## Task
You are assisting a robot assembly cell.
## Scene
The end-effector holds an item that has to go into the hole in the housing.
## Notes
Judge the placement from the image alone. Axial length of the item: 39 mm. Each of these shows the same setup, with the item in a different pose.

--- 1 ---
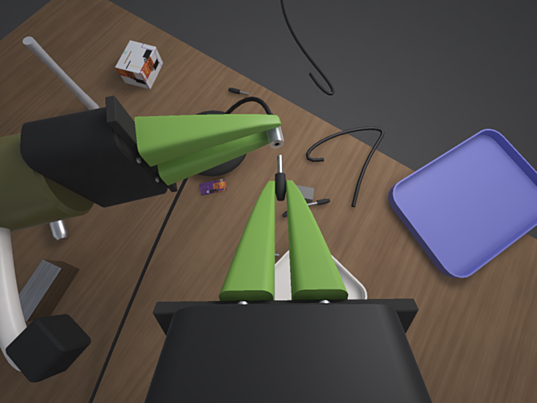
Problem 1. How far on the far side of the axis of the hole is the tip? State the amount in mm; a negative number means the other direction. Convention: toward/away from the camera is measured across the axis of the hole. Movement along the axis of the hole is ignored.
0
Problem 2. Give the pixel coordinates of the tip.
(279, 155)

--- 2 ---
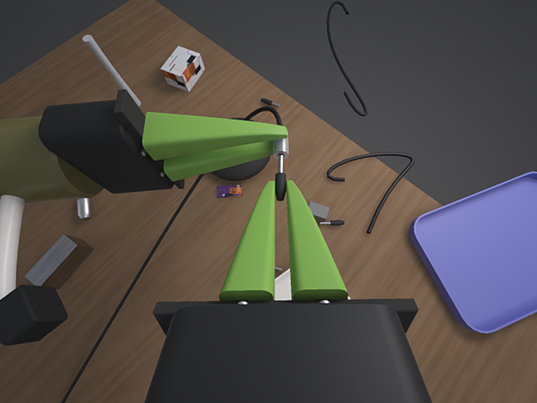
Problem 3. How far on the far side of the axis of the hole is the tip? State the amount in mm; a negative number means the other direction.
0
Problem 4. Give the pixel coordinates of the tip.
(280, 155)

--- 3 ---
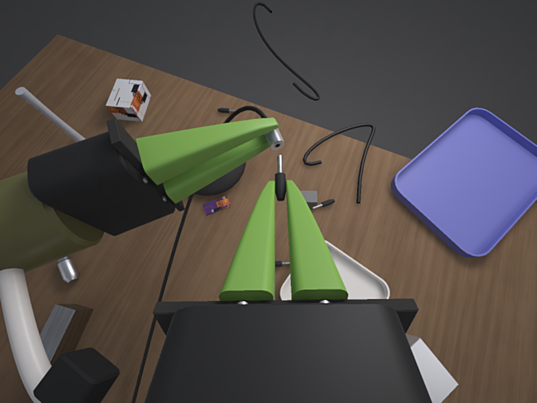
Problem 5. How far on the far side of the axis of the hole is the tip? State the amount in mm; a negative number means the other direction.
-2
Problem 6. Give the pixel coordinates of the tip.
(279, 155)

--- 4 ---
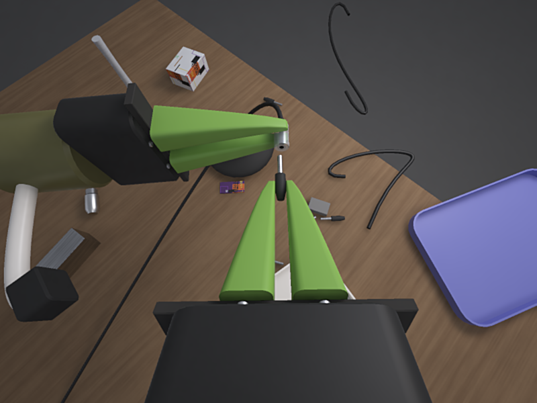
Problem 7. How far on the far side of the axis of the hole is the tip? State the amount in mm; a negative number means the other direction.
-5
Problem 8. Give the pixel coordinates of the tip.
(279, 155)

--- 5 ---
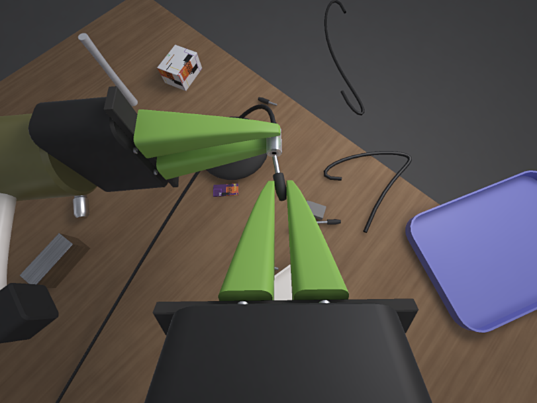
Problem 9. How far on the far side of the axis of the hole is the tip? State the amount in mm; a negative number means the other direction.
2
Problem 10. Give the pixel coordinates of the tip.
(274, 156)

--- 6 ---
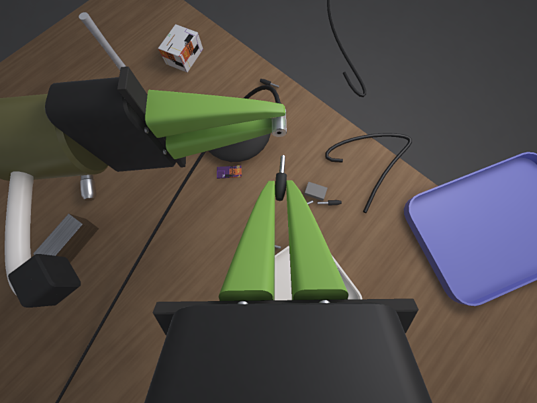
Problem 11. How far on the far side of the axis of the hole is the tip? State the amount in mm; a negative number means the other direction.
1
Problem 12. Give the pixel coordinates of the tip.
(282, 156)

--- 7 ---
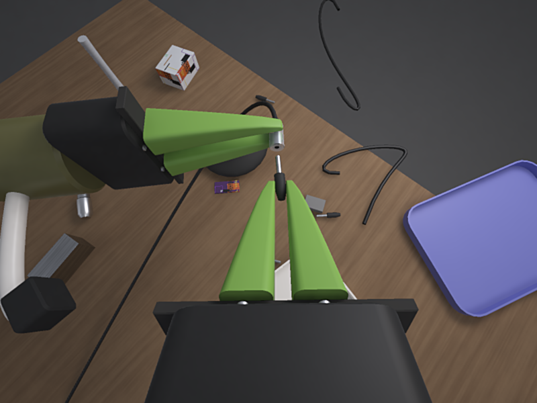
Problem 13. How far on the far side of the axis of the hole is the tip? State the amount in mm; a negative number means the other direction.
-4
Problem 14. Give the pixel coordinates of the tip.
(277, 156)

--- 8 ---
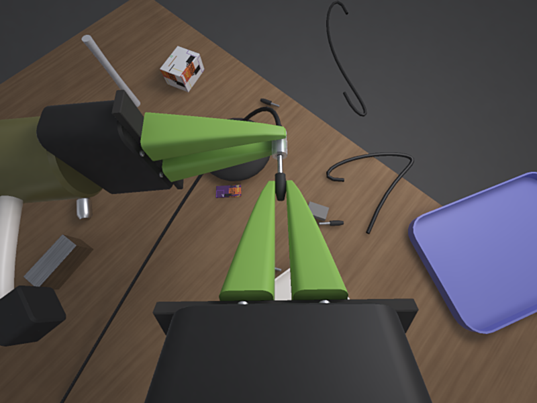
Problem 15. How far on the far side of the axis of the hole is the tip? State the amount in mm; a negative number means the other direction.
0
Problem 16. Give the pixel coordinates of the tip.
(279, 155)
